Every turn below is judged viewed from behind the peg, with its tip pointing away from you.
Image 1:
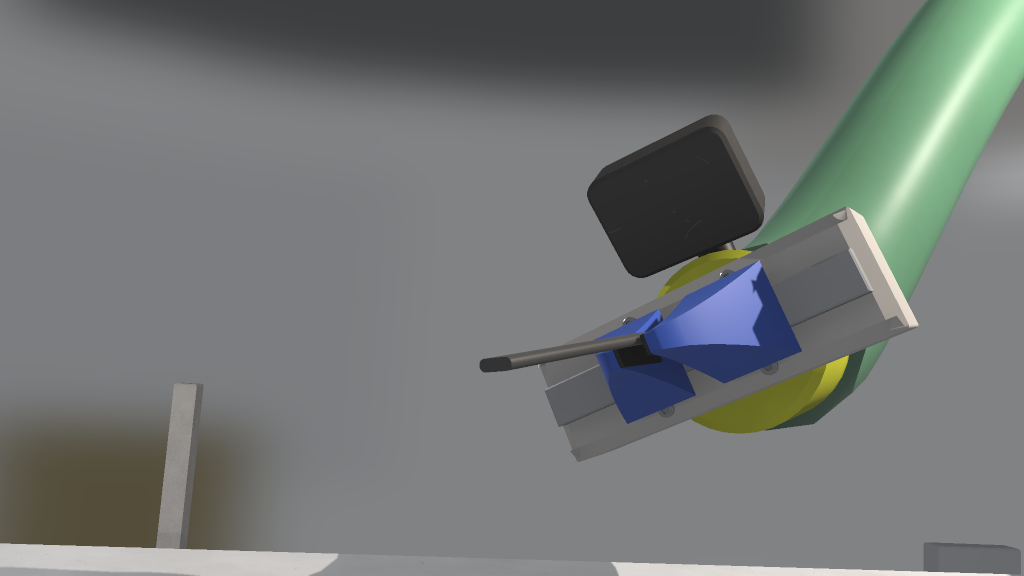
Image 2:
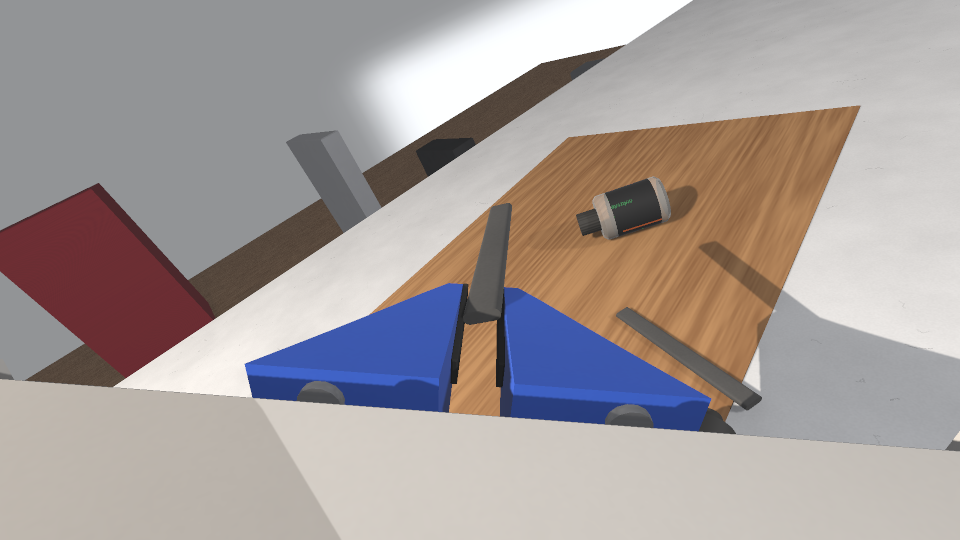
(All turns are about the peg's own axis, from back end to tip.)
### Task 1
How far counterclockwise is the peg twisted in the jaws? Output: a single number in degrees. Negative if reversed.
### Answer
18
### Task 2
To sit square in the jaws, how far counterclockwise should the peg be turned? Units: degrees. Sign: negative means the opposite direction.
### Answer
-18
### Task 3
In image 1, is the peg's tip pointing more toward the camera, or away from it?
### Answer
toward
